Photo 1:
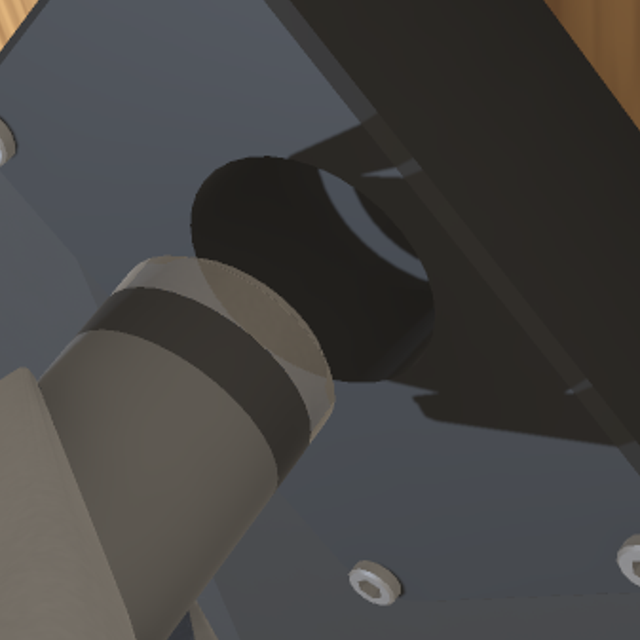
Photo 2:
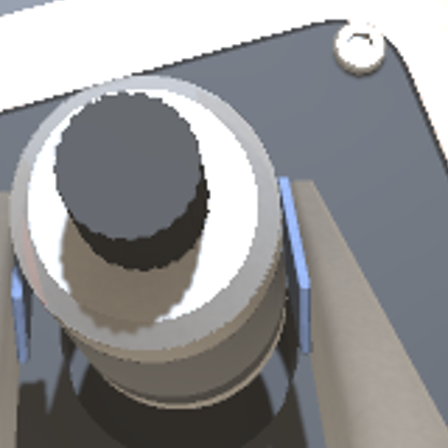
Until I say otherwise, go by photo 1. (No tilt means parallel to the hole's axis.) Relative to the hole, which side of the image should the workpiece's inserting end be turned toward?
Right
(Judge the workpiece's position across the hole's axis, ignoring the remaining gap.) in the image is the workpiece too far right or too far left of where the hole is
too far left
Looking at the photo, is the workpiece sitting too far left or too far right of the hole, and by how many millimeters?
Too far left, 1.2 mm
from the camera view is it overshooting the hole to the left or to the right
to the left
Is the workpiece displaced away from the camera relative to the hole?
Yes
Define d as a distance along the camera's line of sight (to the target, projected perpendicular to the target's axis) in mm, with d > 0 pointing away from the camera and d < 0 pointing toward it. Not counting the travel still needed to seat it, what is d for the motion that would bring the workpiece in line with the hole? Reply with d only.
-2.1
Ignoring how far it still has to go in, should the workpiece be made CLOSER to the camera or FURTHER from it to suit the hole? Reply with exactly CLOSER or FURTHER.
CLOSER
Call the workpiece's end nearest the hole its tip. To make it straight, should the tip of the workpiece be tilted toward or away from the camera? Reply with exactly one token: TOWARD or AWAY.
AWAY
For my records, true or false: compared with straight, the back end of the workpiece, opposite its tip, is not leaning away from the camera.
False
